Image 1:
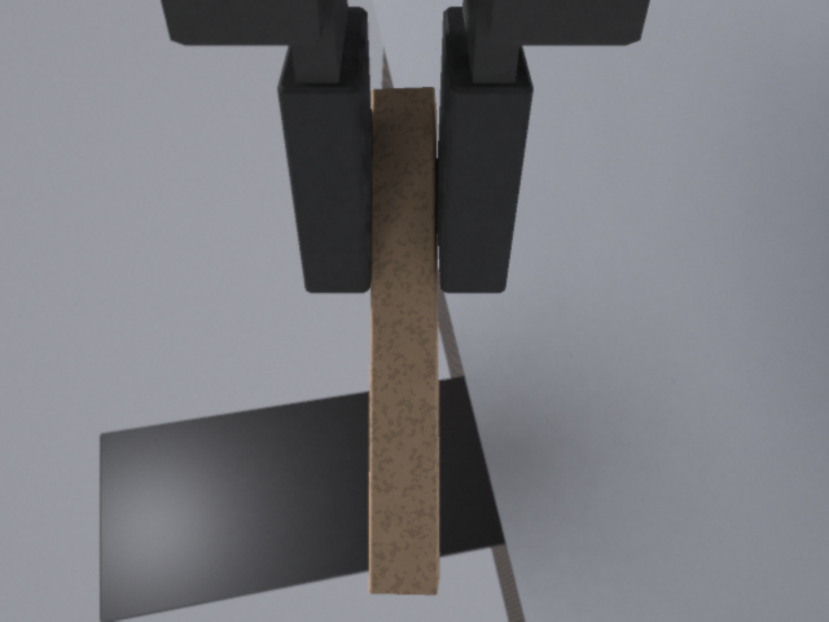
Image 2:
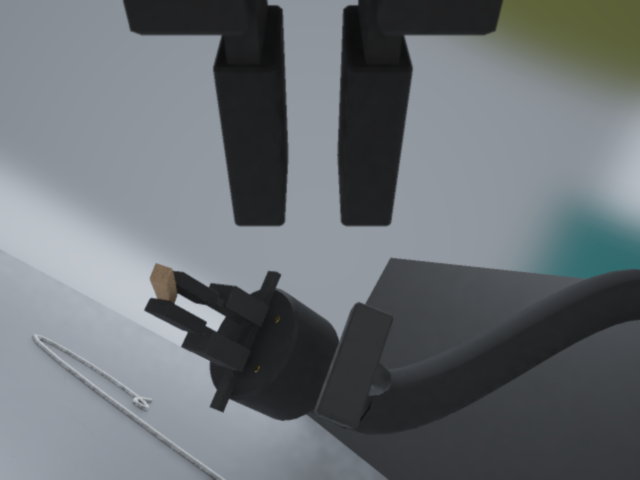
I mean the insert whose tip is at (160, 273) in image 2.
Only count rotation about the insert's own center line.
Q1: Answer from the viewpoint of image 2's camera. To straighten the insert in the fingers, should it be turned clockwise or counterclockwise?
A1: clockwise
